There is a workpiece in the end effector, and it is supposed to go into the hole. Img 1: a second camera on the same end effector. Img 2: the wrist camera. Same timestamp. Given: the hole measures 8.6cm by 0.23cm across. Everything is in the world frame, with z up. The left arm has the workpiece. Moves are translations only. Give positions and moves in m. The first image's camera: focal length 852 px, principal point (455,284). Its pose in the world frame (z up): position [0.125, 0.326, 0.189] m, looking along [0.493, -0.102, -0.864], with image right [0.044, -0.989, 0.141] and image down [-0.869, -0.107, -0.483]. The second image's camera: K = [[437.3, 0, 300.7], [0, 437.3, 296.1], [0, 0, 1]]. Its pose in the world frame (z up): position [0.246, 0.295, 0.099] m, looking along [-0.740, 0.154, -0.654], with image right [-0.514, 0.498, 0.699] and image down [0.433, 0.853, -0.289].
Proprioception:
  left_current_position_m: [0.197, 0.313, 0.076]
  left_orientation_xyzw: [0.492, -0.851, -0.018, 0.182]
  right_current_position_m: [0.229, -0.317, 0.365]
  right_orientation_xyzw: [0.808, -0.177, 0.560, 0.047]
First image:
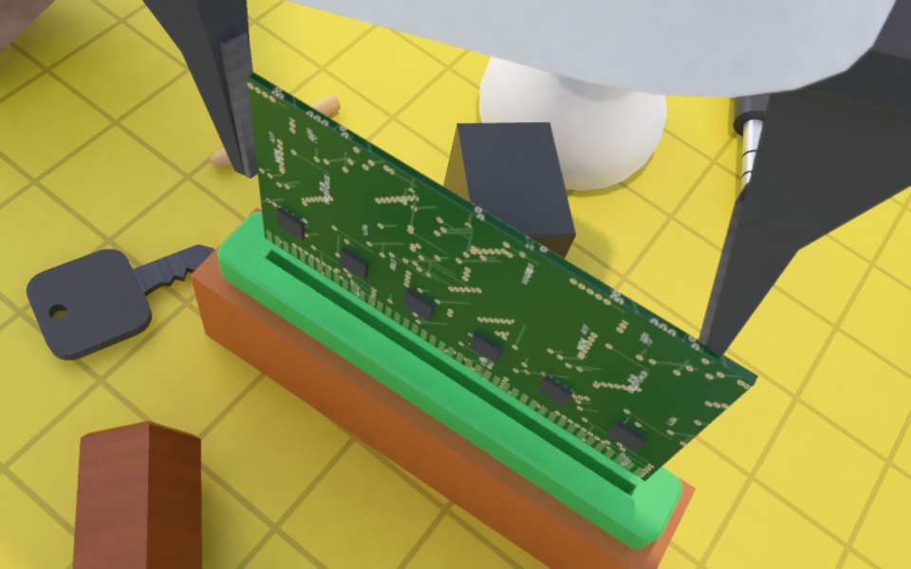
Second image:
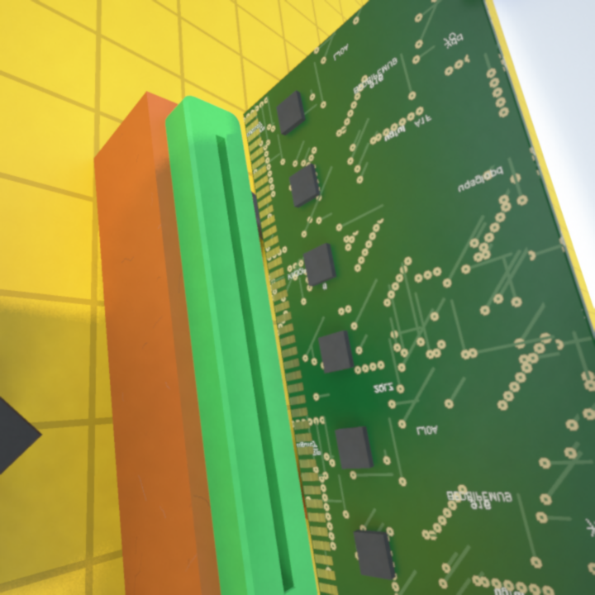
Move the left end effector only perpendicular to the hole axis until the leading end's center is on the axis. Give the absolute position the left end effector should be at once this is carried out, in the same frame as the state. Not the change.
[0.197, 0.313, 0.076]
